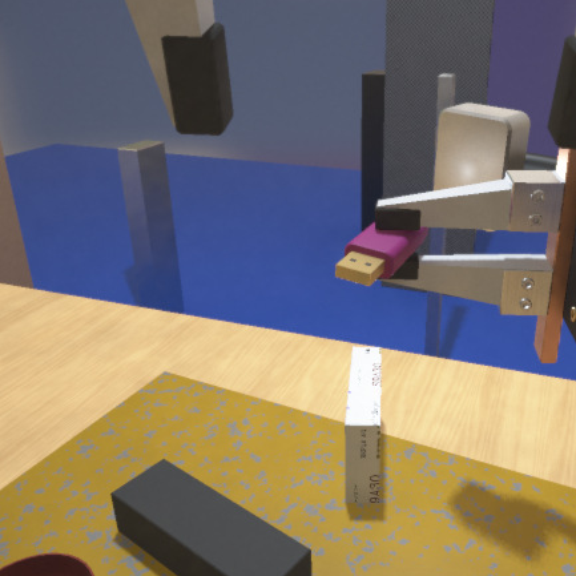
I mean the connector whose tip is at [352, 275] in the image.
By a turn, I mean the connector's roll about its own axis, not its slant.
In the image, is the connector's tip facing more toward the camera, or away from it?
toward
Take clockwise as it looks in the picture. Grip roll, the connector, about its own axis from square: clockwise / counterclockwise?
clockwise
